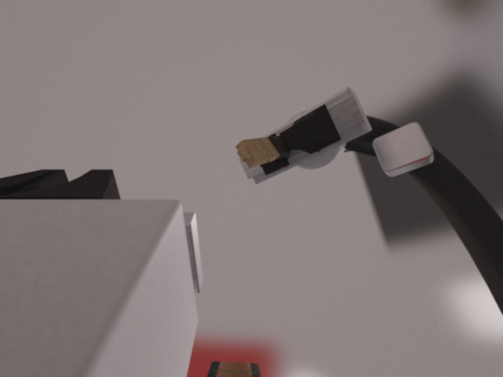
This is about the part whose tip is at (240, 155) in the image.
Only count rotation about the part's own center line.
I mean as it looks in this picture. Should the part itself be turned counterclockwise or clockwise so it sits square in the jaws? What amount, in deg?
clockwise, 11 deg
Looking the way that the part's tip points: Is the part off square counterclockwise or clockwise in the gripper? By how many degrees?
clockwise, 11 deg
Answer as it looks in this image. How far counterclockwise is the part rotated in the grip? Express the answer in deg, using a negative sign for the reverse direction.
11
